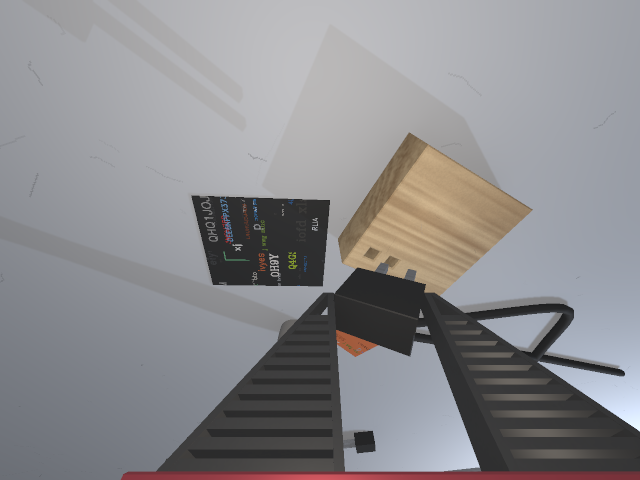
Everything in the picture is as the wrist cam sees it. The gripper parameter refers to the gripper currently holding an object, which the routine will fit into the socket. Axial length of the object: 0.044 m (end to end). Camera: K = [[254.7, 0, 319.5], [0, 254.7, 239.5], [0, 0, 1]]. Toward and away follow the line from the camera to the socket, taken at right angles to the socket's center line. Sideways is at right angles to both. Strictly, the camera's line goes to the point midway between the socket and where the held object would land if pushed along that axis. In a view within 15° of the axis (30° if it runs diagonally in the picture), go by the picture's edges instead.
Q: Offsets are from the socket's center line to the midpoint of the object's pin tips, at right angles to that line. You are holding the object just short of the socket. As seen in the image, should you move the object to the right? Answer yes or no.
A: No

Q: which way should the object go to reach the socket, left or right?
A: left

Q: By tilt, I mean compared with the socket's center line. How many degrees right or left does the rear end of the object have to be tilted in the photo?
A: 19° right.

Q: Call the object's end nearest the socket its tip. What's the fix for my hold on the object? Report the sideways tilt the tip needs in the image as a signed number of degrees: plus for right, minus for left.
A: -19°

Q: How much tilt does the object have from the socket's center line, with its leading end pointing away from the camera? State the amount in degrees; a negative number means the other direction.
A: 27

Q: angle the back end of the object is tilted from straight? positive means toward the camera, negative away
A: +27°

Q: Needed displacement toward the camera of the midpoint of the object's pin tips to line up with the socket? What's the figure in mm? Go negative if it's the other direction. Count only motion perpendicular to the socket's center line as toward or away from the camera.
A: -3.3

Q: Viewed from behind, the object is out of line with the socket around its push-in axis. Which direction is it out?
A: Counterclockwise

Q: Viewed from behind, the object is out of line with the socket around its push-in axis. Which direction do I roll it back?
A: Clockwise
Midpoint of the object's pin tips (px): [397, 270]
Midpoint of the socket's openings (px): [381, 258]
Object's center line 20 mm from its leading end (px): [387, 289]
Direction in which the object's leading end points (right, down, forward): [0.45, -0.27, 0.85]
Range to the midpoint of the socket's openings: 13.3 cm
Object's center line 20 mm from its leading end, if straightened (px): [413, 304]
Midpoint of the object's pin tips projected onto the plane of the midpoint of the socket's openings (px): [388, 250]
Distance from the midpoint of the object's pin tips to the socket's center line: 5.8 mm
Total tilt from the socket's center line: 33°
